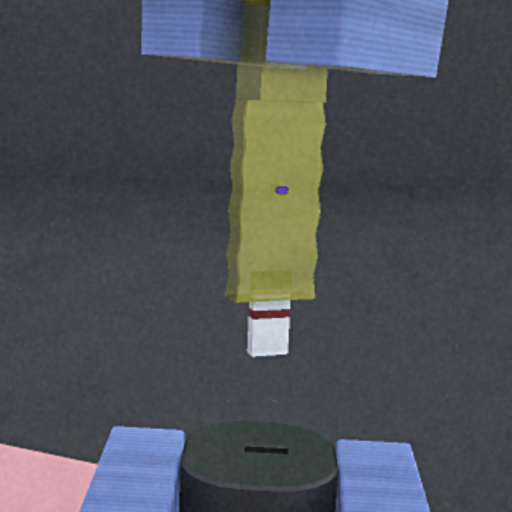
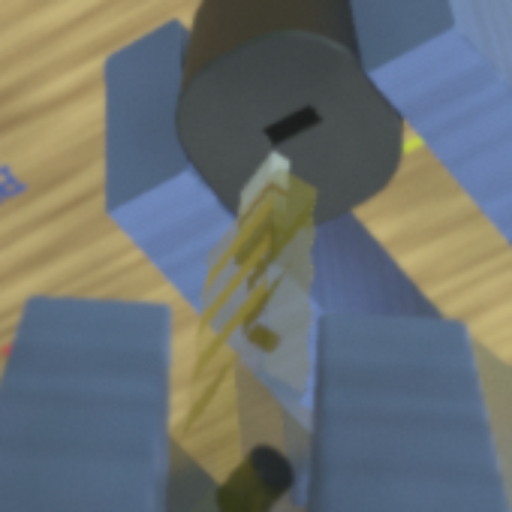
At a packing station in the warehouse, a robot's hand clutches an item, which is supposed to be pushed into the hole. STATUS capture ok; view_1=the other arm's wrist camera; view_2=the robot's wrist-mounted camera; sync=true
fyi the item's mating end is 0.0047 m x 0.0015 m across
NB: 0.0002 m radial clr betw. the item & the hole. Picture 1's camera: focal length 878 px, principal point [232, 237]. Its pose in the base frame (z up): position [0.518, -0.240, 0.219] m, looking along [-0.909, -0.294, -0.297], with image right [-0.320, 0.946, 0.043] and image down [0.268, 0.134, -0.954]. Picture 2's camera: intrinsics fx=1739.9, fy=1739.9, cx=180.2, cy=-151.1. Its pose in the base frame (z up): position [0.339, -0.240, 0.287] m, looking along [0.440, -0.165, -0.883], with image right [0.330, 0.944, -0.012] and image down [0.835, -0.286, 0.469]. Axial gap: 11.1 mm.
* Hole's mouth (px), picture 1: [266, 449]
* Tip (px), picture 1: [267, 353]
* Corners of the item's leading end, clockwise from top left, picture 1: [247, 353], [282, 350], [287, 354], [251, 356]
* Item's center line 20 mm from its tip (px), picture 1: [275, 188]
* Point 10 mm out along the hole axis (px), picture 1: [270, 369]
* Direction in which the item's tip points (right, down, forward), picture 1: [-0.04, 0.98, 0.17]
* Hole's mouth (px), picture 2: [291, 126]
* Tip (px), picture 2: [265, 175]
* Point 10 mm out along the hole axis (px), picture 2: [287, 189]
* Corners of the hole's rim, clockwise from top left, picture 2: [261, 130], [310, 104], [322, 121], [273, 146]
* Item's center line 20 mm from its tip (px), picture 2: [251, 331]
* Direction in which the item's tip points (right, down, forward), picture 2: [0.09, -0.38, 0.92]
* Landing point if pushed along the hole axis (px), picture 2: [271, 105]
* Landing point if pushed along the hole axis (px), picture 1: [263, 440]
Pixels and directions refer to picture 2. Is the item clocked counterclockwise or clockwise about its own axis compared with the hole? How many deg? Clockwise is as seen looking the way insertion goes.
23° counterclockwise
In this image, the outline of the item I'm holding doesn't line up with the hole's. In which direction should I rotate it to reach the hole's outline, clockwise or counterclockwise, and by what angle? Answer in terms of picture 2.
Clockwise, 23°.
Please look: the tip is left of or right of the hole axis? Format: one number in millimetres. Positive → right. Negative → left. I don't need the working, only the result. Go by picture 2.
-1.9
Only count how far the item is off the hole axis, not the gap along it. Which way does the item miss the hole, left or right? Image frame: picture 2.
left
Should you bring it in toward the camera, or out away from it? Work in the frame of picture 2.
Out away from it
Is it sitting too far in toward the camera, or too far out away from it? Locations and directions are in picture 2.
Too far in toward the camera
